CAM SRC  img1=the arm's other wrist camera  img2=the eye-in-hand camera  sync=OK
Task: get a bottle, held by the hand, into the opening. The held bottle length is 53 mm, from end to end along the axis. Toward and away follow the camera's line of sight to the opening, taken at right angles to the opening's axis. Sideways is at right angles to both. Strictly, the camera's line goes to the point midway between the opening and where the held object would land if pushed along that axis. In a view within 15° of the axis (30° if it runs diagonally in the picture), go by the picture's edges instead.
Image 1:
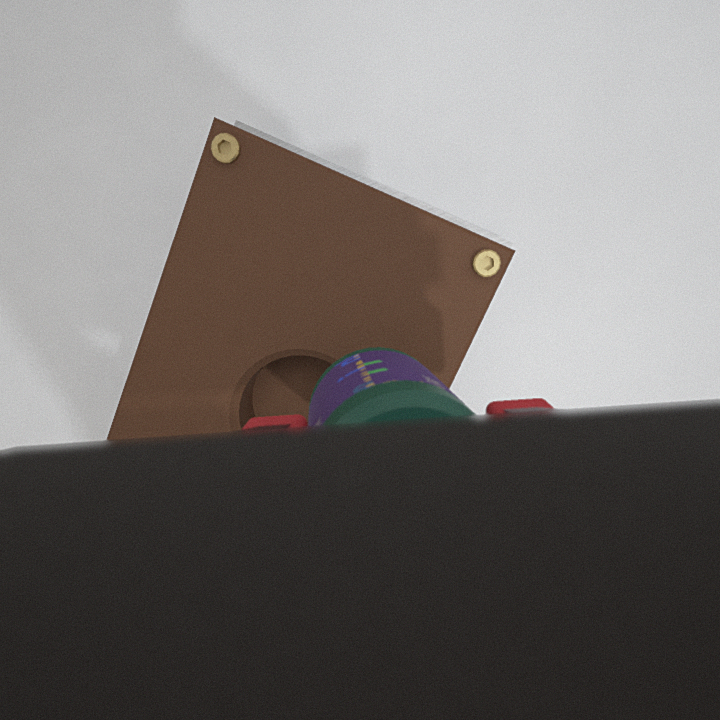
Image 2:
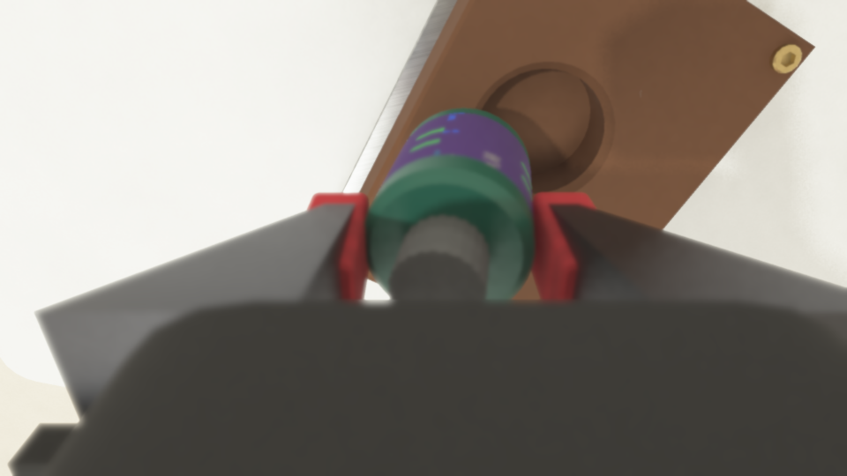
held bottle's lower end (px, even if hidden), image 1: x=374, y=410
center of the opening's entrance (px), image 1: x=300, y=419
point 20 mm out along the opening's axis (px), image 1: x=285, y=449
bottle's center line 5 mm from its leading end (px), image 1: x=377, y=417
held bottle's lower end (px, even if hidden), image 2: x=464, y=169
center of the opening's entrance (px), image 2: x=540, y=137
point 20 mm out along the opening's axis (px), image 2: x=558, y=166
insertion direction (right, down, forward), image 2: [0.00, -0.48, 0.88]
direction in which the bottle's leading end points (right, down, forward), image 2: [0.15, -0.47, 0.87]
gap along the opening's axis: 11 mm
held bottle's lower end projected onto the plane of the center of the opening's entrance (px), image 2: x=461, y=154
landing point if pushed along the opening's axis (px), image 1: x=375, y=397
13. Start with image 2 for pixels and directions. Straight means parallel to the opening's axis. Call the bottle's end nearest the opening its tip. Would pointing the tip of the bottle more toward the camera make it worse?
No
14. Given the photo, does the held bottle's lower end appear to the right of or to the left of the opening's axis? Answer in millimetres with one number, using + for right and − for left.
-20
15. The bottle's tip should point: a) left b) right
a
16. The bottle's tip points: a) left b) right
b
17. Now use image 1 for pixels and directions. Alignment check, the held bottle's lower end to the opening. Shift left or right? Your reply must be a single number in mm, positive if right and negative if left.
-17
